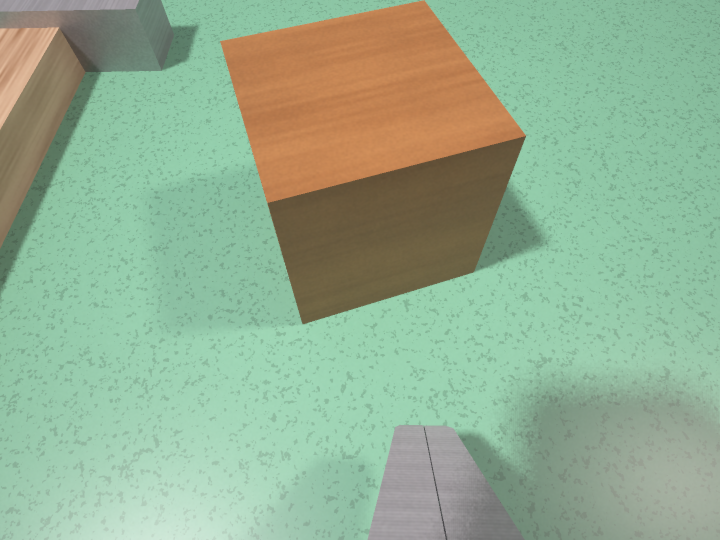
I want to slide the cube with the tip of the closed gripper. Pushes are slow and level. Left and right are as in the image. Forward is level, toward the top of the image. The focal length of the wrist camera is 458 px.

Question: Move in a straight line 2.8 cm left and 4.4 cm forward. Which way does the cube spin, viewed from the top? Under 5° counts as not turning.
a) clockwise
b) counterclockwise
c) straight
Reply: a

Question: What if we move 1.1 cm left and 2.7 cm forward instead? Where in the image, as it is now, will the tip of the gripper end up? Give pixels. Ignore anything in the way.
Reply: [364, 303]

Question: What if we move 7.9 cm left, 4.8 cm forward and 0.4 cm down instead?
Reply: [92, 236]

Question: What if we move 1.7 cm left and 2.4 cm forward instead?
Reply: [335, 315]

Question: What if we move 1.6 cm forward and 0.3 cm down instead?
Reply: [415, 356]

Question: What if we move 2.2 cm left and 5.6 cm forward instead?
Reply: [320, 202]
